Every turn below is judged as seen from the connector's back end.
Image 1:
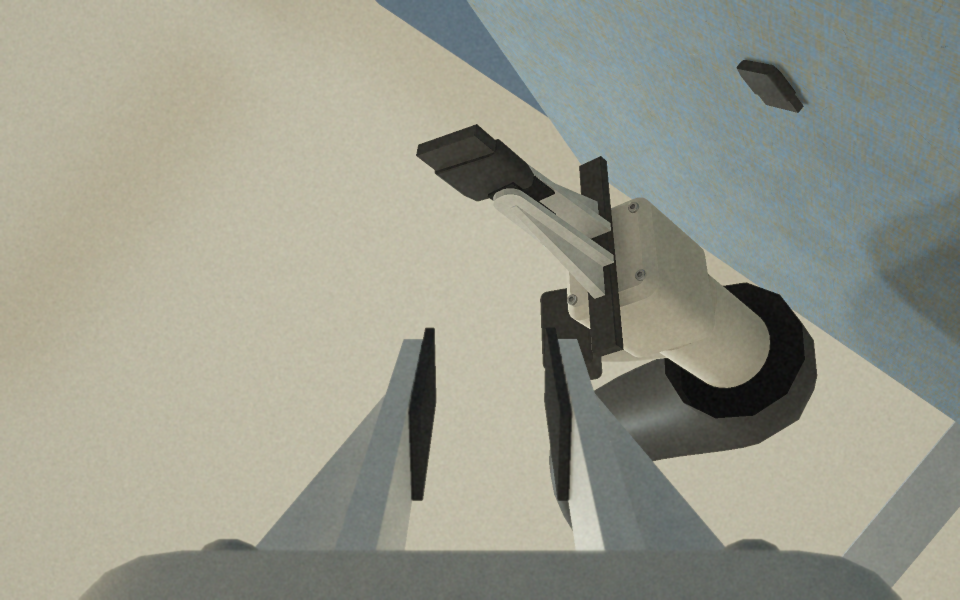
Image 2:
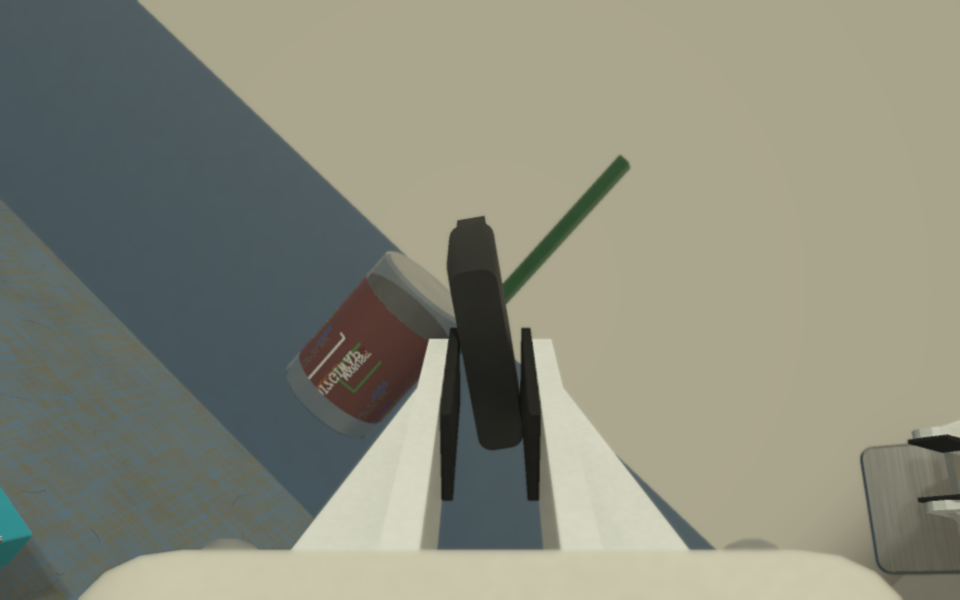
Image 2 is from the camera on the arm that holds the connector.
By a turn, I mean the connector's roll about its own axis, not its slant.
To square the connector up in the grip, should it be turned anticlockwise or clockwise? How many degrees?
clockwise, 9 degrees

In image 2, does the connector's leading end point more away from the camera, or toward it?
away

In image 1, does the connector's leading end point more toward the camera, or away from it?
toward

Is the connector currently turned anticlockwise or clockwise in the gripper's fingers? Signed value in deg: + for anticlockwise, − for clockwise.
9
